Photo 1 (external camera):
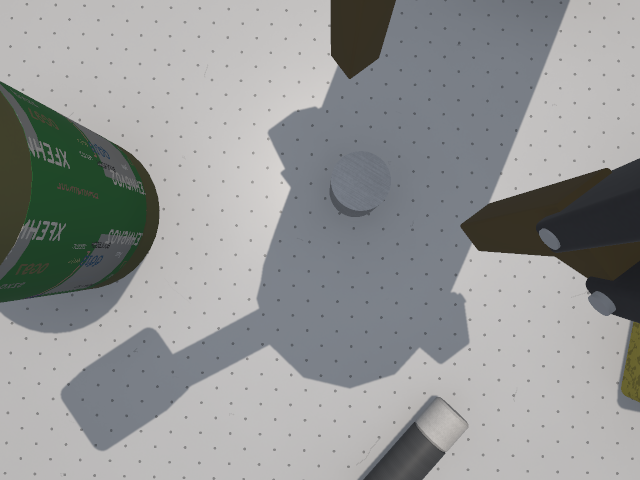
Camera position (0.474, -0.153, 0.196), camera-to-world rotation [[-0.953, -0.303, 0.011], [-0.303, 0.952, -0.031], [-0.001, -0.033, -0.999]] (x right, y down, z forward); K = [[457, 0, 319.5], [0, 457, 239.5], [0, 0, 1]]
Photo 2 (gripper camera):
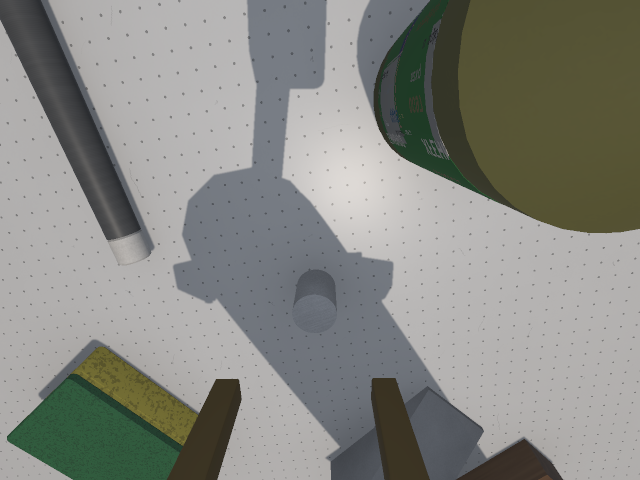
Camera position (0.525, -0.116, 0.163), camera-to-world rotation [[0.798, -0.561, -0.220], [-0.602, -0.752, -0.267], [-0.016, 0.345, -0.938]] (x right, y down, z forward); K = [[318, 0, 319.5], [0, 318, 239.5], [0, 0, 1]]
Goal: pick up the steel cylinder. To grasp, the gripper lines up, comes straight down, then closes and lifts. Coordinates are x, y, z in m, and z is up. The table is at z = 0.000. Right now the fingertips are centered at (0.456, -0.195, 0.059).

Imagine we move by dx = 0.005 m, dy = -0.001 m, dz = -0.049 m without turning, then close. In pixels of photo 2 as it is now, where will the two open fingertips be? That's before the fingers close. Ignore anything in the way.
(270, 318) and (368, 317)

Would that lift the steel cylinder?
No.

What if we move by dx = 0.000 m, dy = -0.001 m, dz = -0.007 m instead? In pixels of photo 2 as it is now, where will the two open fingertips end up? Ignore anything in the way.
(245, 378) and (370, 378)

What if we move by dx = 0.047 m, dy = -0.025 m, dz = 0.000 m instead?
(365, 376) and (501, 375)
